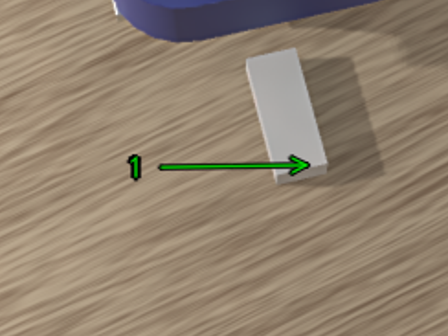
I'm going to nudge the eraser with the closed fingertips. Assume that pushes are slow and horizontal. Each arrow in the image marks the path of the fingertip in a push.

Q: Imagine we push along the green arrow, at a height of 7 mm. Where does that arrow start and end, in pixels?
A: From [161, 167] to [306, 165]

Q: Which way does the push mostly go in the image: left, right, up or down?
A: right

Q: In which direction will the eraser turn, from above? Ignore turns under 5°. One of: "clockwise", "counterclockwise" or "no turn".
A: counterclockwise
